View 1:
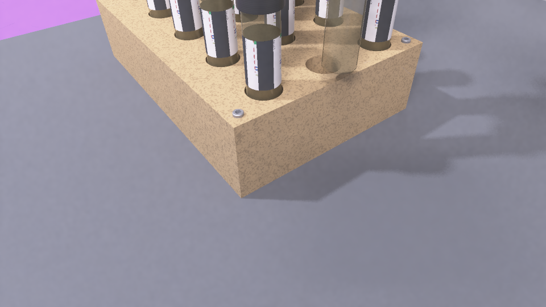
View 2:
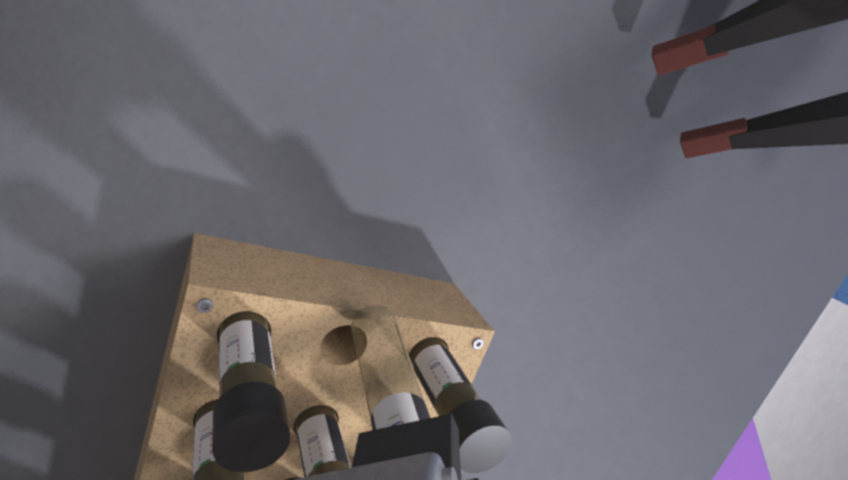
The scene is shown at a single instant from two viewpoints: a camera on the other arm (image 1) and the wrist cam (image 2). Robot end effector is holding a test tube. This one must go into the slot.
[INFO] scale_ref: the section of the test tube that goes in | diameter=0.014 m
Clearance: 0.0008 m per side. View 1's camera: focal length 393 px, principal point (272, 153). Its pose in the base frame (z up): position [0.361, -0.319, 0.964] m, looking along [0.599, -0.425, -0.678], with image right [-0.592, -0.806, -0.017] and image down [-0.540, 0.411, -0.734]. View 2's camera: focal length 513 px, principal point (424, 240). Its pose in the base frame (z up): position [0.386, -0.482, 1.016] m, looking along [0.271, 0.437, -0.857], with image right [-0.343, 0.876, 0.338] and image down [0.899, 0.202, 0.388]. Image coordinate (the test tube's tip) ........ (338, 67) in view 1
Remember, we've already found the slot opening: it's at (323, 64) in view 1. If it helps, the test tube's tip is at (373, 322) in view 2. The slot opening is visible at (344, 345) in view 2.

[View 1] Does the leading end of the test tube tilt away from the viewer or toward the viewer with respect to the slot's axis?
Toward
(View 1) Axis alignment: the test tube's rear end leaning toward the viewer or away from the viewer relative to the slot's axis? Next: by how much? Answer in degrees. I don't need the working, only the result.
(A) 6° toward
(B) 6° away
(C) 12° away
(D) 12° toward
B
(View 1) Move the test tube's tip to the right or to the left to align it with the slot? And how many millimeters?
6.4 mm left
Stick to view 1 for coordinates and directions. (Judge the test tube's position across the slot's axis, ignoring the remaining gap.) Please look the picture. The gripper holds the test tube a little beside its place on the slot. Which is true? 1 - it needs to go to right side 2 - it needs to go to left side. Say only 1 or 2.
2
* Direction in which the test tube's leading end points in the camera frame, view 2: [-0.24, -0.42, 0.87]
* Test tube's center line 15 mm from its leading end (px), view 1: (343, 30)
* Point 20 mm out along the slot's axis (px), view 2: (358, 383)
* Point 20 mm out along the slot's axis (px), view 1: (326, 19)
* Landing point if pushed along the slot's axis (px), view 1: (337, 80)
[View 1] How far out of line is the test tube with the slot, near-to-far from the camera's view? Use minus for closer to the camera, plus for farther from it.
-12.2 mm
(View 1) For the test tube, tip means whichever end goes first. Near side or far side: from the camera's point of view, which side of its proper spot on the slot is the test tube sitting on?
Near side
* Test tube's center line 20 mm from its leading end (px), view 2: (384, 363)
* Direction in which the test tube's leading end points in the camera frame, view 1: [-0.01, 0.80, 0.60]
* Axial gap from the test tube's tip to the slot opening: 6.1 mm
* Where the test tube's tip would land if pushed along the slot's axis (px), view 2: (368, 312)
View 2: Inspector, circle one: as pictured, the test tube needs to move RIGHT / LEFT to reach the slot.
Left
